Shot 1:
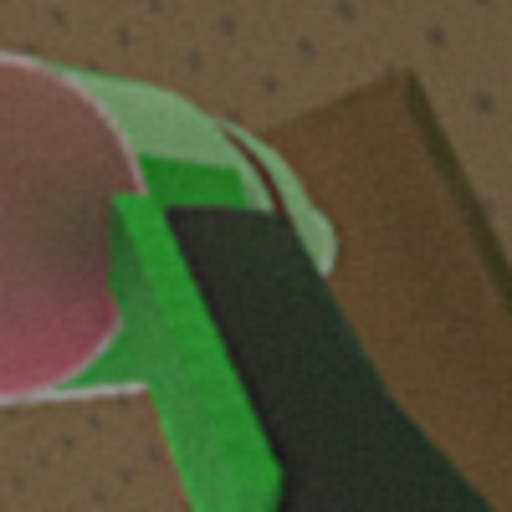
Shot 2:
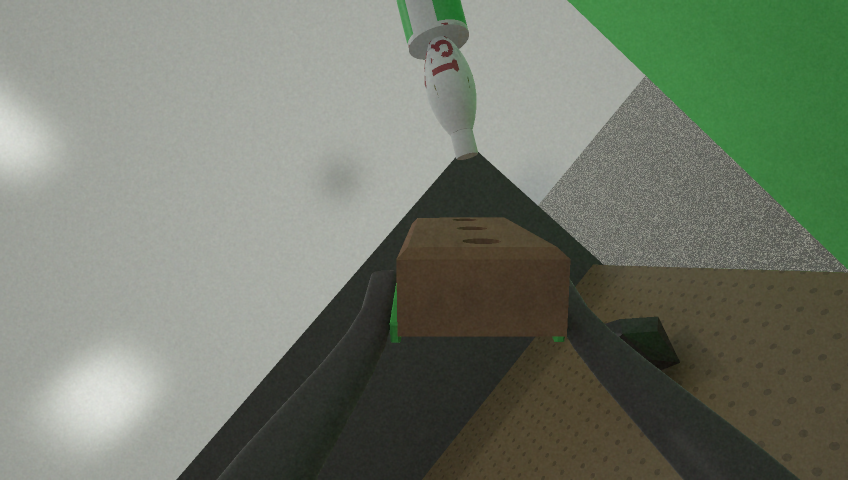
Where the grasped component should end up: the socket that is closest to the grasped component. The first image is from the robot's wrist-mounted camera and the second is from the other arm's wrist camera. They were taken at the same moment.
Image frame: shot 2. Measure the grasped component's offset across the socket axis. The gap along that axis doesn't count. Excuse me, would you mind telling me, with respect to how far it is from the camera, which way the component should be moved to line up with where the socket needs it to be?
Nearer the camera
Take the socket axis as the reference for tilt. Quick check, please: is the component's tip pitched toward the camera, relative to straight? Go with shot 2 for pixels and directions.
Yes
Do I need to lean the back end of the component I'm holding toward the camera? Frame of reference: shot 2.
Yes.
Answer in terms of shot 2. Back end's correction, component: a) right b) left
a
